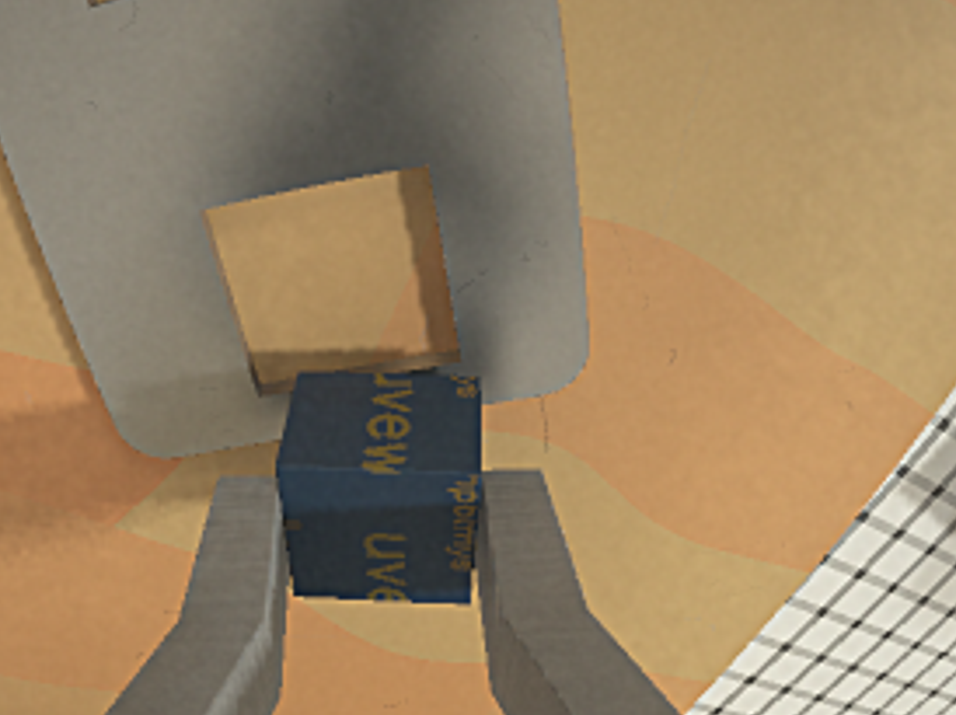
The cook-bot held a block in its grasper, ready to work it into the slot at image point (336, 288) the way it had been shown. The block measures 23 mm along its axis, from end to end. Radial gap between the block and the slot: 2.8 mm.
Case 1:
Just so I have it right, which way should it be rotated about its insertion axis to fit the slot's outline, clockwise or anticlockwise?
Anticlockwise
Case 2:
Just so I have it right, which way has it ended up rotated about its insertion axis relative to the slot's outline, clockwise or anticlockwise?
Clockwise
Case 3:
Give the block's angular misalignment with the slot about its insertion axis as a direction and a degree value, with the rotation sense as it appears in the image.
clockwise 9.9 deg
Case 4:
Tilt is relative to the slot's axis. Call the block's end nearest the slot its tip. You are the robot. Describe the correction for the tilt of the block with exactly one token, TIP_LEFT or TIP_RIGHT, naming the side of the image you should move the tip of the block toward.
TIP_LEFT
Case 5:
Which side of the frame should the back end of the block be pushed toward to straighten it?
Right
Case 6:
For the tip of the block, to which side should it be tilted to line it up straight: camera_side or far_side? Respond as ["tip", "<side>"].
["tip", "far_side"]
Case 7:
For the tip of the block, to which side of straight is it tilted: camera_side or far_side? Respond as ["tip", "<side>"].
["tip", "camera_side"]
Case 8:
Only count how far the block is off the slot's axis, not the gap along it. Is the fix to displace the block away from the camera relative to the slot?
No
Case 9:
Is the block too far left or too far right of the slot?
right
